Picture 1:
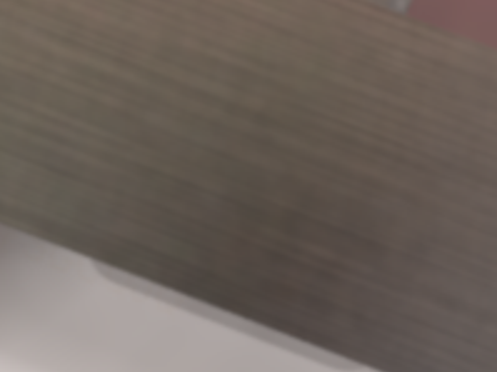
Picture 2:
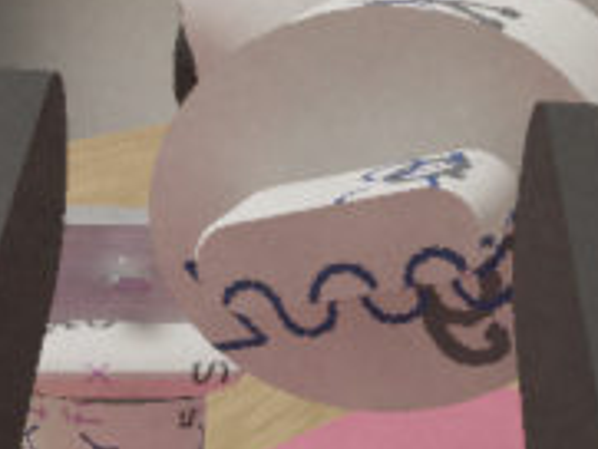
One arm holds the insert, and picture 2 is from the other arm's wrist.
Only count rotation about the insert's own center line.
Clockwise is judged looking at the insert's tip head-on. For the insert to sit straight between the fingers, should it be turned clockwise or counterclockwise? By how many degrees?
clockwise, 17.4°
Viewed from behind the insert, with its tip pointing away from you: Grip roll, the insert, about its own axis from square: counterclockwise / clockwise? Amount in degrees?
clockwise, 17.4°
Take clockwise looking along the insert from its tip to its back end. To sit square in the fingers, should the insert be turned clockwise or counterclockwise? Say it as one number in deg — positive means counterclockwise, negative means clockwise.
-17.4
